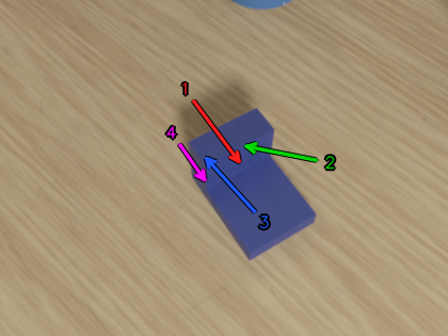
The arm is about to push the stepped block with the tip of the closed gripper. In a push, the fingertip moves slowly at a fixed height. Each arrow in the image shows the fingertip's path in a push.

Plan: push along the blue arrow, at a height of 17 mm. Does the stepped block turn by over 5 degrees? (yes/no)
yes
